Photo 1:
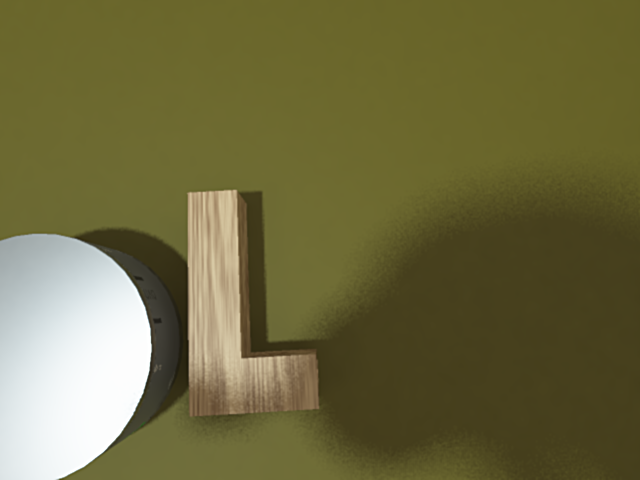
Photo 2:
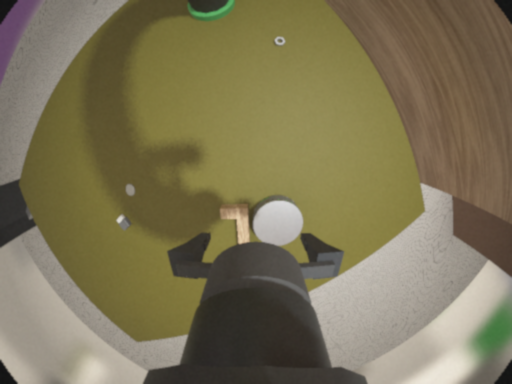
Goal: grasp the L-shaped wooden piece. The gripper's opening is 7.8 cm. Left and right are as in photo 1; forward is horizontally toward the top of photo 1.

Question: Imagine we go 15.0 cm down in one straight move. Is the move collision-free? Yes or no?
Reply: Yes
